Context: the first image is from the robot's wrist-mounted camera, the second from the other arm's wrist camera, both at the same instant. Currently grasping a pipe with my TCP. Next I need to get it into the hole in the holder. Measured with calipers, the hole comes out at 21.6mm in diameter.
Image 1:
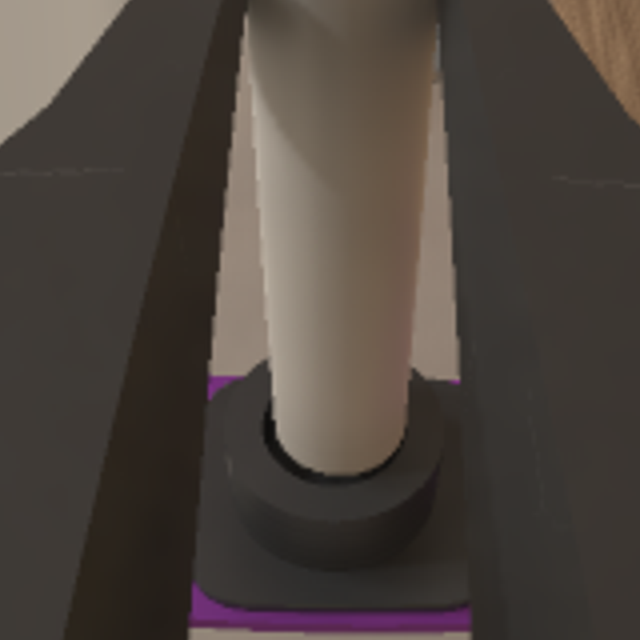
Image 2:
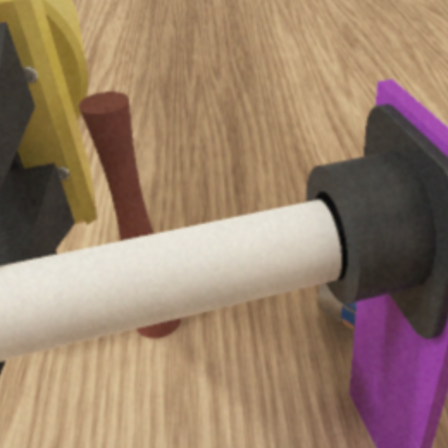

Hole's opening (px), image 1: (334, 425)
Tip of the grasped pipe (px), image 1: (340, 420)
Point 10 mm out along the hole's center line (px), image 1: (334, 389)
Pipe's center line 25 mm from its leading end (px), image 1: (340, 321)
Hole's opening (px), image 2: (329, 236)
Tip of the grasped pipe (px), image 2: (325, 240)
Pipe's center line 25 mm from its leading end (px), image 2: (222, 263)
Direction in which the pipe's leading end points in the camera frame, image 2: [0.95, -0.22, 0.21]
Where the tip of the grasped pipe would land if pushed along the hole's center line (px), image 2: (330, 239)
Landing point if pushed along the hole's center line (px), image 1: (340, 424)
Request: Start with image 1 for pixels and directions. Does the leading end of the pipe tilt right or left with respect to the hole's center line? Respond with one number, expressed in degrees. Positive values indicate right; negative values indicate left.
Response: 0
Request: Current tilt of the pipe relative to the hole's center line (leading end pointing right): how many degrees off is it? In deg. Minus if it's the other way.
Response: 0
